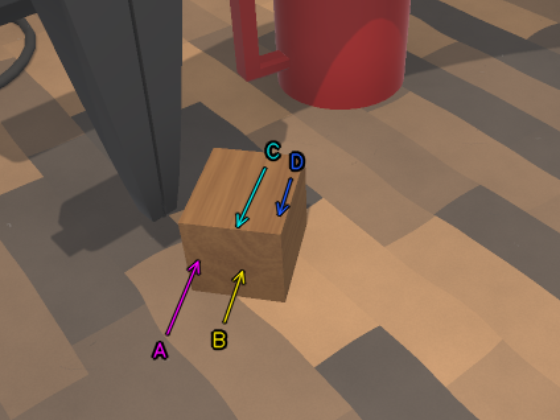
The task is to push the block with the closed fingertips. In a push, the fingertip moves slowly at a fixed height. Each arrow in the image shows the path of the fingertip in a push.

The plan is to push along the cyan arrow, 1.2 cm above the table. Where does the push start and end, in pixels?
From (265, 168) to (237, 226)

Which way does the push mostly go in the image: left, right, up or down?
down

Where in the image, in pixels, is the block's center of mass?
(248, 223)

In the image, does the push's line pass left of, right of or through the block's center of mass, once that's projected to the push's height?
Left of it

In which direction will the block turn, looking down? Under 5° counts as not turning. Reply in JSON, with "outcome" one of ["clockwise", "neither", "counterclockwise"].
{"outcome": "counterclockwise"}
